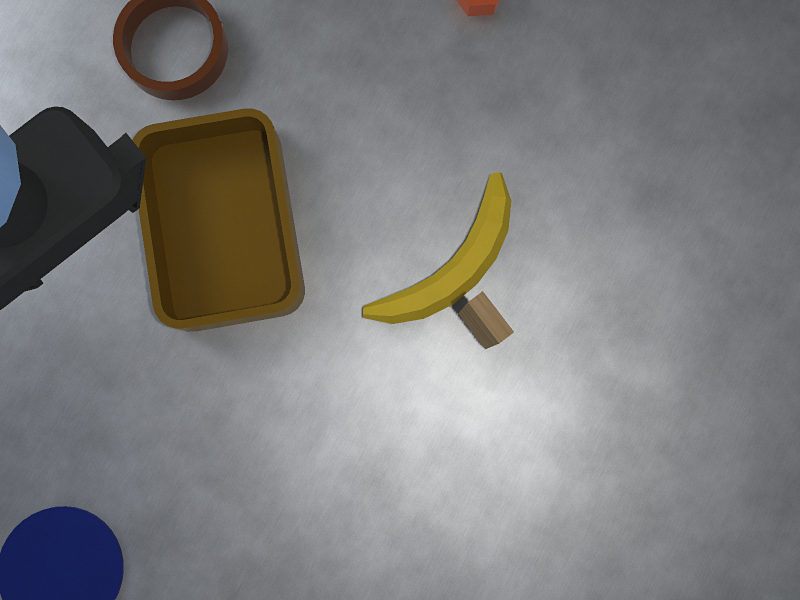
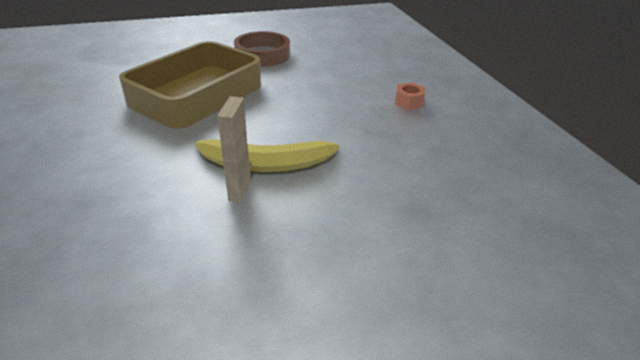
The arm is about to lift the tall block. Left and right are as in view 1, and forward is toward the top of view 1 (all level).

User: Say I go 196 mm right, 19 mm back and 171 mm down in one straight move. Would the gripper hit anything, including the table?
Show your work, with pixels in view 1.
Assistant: Path of the gripper's tip: (83, 240) to (410, 301)
Height above the table: 211 mm to 40 mm
Nothing is in the way.
Answer: No.
